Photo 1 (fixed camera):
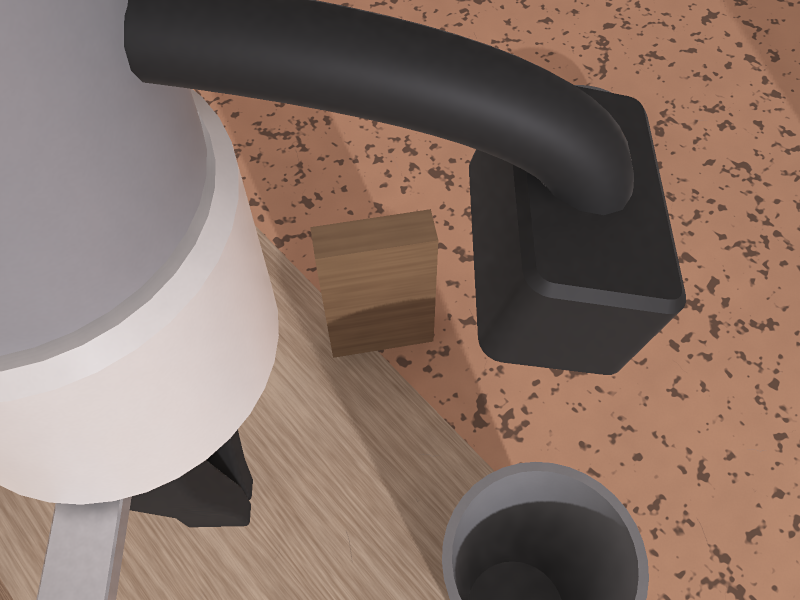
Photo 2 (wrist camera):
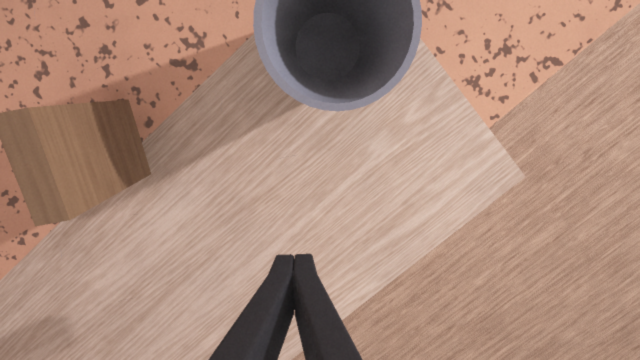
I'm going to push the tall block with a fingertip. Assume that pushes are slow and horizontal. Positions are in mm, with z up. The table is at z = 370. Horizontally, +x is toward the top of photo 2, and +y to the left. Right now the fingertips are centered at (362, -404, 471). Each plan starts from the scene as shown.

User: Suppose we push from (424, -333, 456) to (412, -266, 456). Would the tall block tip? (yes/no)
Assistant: yes

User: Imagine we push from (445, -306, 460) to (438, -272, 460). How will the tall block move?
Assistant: It starts to tip over.

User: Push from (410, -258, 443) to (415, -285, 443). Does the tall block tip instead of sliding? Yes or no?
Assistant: Yes

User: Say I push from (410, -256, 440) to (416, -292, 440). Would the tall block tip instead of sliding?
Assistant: Yes.
